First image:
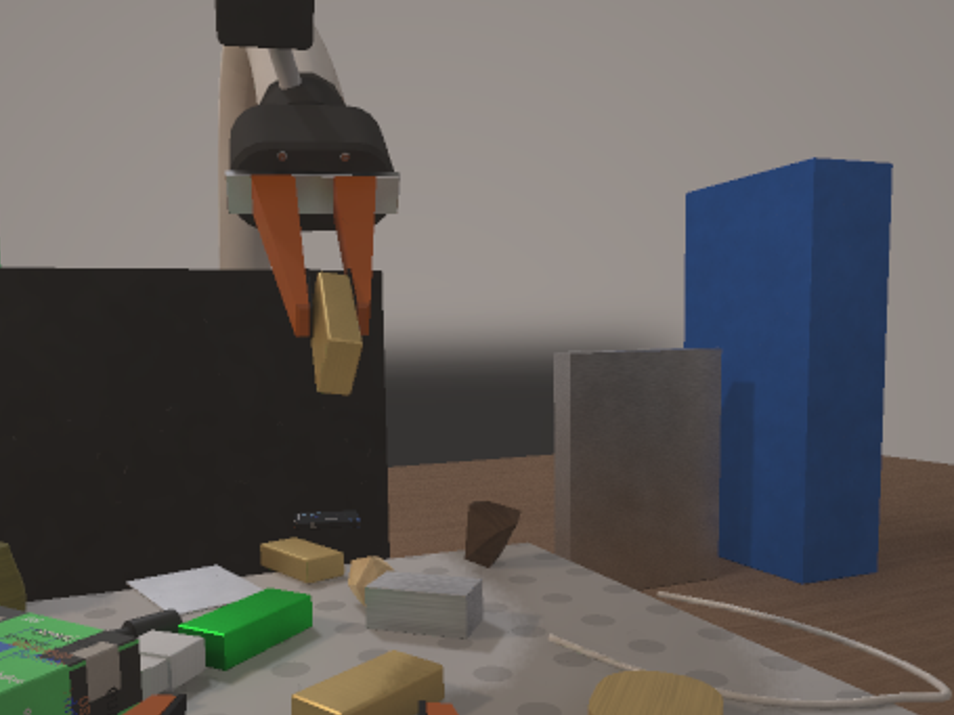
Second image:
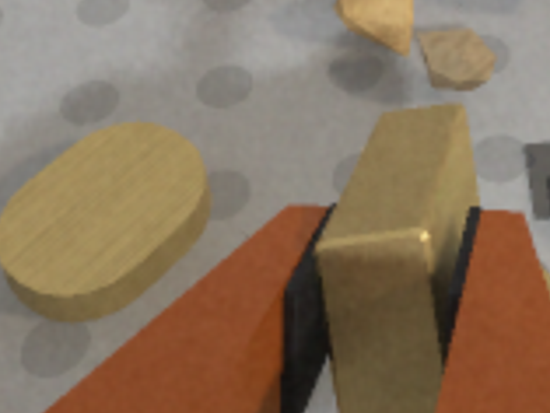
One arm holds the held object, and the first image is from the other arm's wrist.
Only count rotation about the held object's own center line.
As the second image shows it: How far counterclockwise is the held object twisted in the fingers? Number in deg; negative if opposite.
10
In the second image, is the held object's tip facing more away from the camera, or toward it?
Away
